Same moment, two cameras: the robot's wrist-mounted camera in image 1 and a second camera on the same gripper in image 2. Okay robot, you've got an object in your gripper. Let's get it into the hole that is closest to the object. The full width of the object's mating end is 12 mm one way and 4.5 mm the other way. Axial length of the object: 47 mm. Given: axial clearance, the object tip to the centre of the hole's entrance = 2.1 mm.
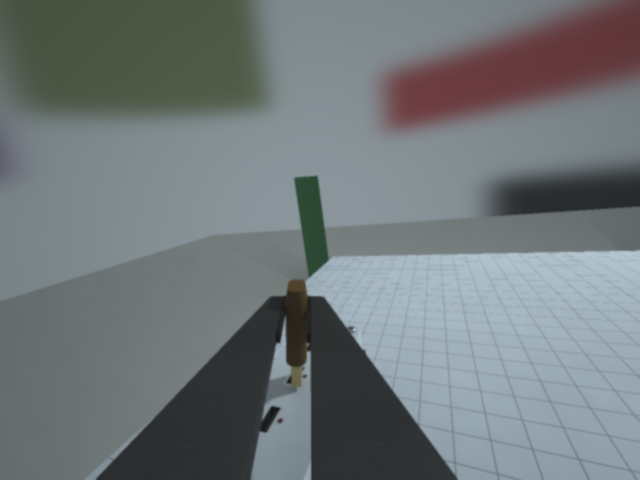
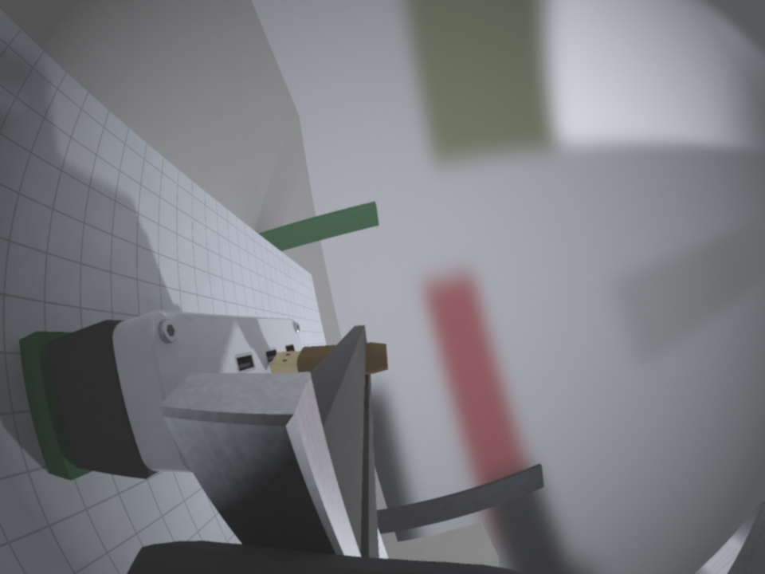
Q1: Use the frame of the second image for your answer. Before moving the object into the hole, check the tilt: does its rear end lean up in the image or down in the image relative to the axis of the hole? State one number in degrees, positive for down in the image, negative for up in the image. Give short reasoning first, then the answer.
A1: Leading end at (274, 362)
30 mm back along its center line: (345, 359)
If it were straight, that would be at (343, 348)
The difference has a component of 11.5 px down in the image
At about 2.5 px/mm, that's 11.5 / 2.5 = 4.6 mm
Its rear end leans asin(4.6 / 30) = 9° that way, so its leading end points up in the image
=> 9
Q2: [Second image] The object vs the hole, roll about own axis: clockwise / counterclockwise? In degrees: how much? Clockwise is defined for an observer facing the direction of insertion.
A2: 21 degrees counterclockwise
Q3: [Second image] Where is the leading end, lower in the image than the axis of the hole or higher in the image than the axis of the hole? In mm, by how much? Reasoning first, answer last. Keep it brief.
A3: Leading end at (274, 362), hole at (272, 355)
Gap along the axis ≈ 2.1 mm
Pushed straight in, it lands at (270, 363)
Its miss has a component of 7.4 px down in the image
Scale that way ≈ 2.35 px/mm
Offset = 7.4 / 2.35 = 3.1 mm
=> 3.1 mm lower
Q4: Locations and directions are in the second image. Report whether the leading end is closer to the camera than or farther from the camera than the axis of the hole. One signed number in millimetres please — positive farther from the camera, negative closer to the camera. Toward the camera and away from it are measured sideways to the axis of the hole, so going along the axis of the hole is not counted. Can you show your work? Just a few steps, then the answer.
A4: The second image: leading end at (274, 362), hole at (272, 355)
The first image: leading end at (296, 377), hole at (295, 375)
Let g be the gap along the axis, d the offset away from the second image's camera, and s the offset downward in the second image
s ≈ 3.1 mm
In the second image it looks 0.5 mm out along the axis: 0.92 g + 0.39 d = 0.5
In the first image it looks 0.5 mm across the axis (right is positive): 0.54 d + 0.84 s = 0.5
Solving: g = 2.2 mm, d = -3.9 mm
=> -3.9
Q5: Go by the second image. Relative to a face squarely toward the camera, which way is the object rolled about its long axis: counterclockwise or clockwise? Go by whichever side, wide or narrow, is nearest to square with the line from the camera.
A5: Counterclockwise
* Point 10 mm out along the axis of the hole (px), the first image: (292, 357)
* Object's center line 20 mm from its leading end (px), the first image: (296, 340)
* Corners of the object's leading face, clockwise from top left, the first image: (292, 368), (302, 368), (301, 387), (291, 387)
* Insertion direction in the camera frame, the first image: [0.14, 0.97, 0.21]
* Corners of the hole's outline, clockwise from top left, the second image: (265, 351), (275, 349), (278, 359), (267, 362)
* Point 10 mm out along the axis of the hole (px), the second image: (293, 351)
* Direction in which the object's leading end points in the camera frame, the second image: [-1.00, 0.09, 0.00]
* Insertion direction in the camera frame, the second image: [-0.97, 0.24, 0.00]
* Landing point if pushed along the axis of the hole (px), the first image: (297, 381)
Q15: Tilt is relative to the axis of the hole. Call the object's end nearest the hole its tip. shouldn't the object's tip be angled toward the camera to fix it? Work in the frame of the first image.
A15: yes
